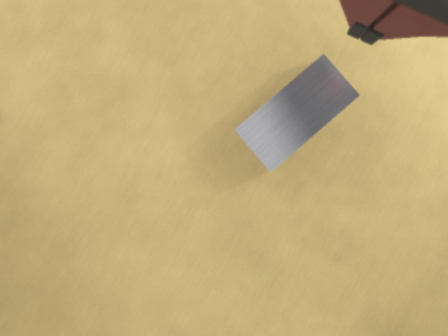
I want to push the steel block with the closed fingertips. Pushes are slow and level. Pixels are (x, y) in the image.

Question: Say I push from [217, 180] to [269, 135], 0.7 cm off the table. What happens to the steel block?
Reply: It slides along with almost no turn.
